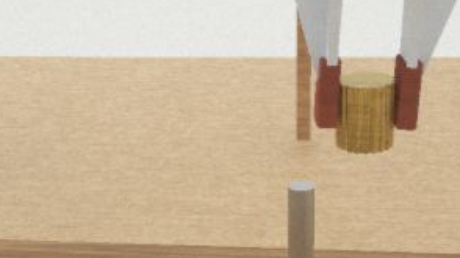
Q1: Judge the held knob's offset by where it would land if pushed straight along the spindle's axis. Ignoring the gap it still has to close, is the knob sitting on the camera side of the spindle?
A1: No
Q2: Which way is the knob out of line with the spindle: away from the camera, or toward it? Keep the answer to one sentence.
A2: It is out of line away from the camera.
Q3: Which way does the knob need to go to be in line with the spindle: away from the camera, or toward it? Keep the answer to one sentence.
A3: It needs to go toward the camera.
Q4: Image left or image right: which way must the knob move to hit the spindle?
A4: Image left
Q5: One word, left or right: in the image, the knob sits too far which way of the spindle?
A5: right
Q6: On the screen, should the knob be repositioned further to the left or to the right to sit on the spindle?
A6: It should be repositioned further to the left.
